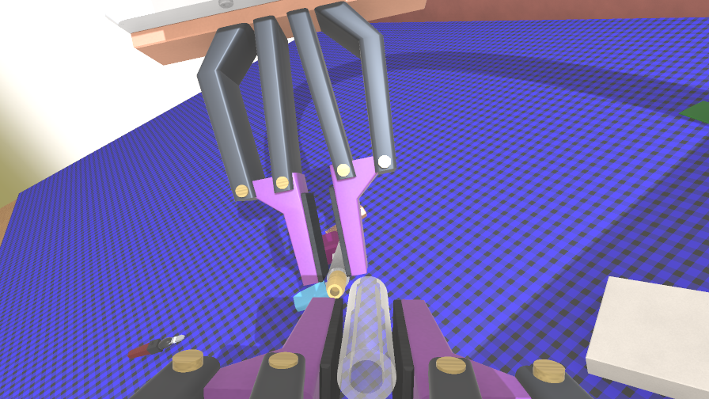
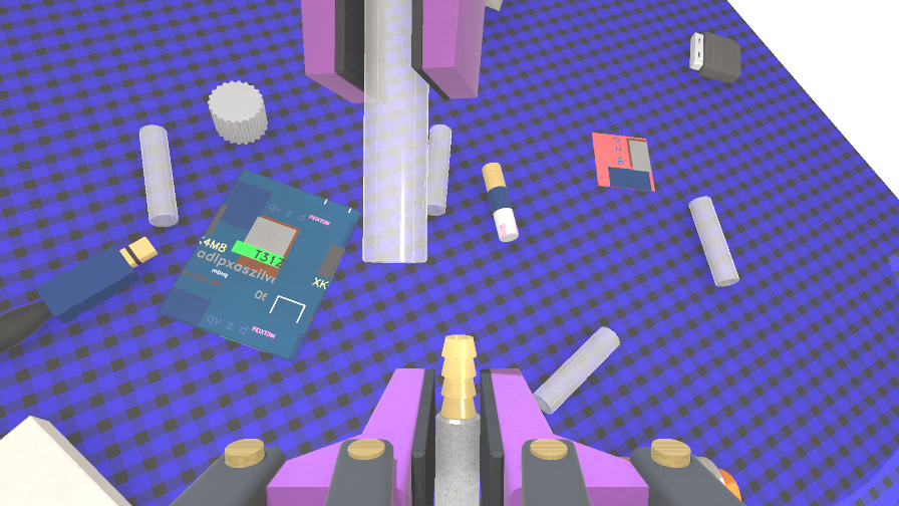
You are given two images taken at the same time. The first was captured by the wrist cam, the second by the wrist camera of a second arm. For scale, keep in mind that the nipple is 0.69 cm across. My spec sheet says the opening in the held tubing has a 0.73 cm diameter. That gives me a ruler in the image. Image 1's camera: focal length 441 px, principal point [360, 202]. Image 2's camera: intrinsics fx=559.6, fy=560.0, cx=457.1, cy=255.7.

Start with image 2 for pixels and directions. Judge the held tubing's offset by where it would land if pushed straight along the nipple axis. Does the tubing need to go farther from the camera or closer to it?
Farther from the camera, by 1 mm.

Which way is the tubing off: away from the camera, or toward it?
toward

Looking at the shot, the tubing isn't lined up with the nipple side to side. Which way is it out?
Left

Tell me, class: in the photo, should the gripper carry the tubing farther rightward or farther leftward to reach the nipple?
It should carry it farther rightward.

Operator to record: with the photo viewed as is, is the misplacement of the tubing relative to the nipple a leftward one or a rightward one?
Leftward
